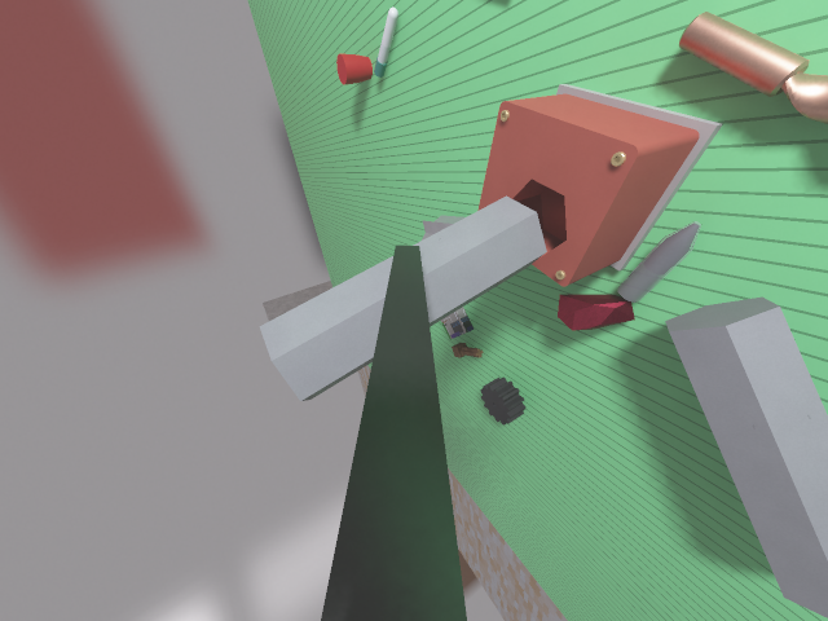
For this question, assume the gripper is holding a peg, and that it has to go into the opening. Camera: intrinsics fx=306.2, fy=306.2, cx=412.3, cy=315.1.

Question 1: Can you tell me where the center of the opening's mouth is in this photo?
(535, 220)

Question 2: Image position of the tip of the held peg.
(517, 233)

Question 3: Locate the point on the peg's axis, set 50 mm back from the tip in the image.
(436, 279)

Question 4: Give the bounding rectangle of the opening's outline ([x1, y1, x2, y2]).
[508, 180, 566, 256]

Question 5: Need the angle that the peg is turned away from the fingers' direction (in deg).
59 degrees

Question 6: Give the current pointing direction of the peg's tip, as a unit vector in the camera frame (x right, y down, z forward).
[0.84, -0.50, 0.23]

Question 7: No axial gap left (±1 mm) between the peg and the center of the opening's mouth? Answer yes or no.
No

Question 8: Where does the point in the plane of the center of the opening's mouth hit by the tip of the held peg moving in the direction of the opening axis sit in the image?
(532, 228)

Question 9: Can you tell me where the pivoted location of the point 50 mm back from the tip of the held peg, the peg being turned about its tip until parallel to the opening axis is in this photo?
(436, 261)

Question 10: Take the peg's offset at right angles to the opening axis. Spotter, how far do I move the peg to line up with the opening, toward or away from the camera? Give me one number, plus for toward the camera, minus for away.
+3.1 mm

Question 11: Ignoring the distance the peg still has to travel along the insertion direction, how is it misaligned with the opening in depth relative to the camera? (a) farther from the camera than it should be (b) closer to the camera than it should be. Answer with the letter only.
a

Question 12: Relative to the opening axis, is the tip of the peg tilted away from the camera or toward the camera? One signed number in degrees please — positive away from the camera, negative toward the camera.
-8

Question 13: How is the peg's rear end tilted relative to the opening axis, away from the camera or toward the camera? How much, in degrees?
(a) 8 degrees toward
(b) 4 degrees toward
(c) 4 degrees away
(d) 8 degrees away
d

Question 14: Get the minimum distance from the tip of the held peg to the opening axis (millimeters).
4.4 mm
